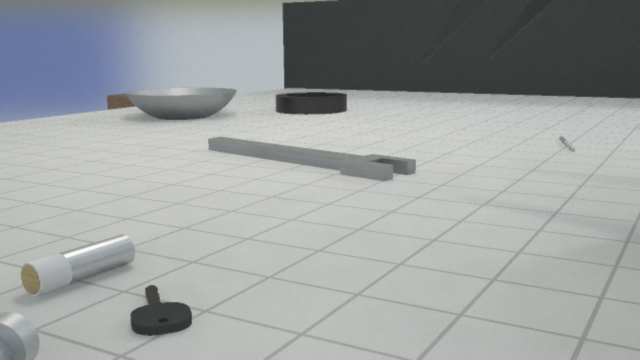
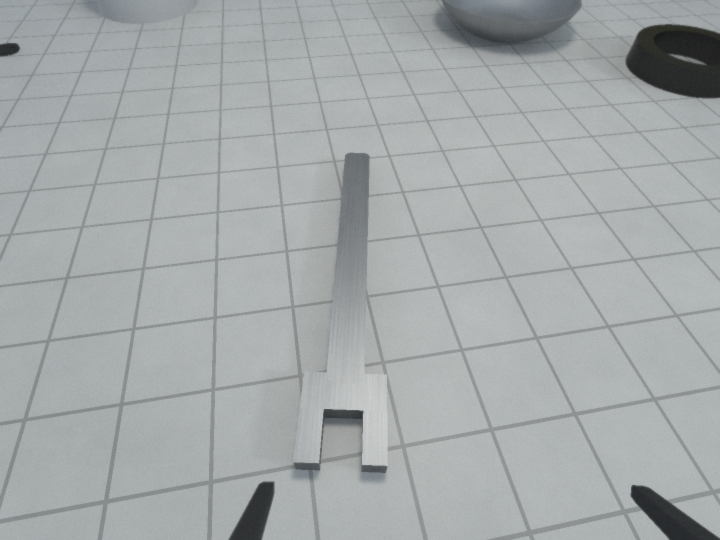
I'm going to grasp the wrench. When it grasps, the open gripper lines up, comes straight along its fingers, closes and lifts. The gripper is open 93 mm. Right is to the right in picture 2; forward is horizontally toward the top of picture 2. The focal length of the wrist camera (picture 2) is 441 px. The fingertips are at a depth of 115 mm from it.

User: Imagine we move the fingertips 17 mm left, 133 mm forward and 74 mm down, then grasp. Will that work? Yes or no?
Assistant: No

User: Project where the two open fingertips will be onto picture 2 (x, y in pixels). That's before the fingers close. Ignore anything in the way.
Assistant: (289, 270) and (449, 272)

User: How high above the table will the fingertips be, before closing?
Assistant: 14 mm

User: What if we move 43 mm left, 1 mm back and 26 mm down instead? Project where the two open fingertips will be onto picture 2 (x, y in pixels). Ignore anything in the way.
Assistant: (141, 511) and (448, 514)

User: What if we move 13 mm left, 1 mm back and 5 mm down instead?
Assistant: (228, 497) and (576, 500)

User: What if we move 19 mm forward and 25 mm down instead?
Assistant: (291, 445) and (572, 448)

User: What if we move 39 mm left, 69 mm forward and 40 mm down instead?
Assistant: (216, 334) and (433, 337)

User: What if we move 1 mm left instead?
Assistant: (271, 487) and (628, 490)
